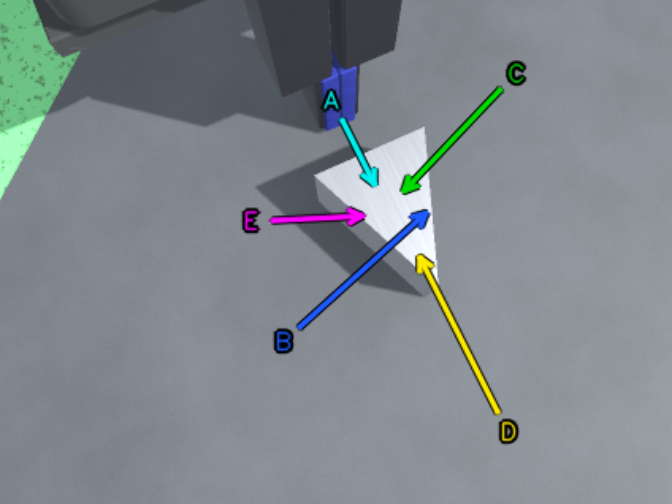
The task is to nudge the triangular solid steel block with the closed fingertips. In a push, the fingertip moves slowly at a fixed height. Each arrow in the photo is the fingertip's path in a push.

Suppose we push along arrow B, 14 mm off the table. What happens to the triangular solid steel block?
It slides, and turns counterclockwise by about 65° (seen from above).
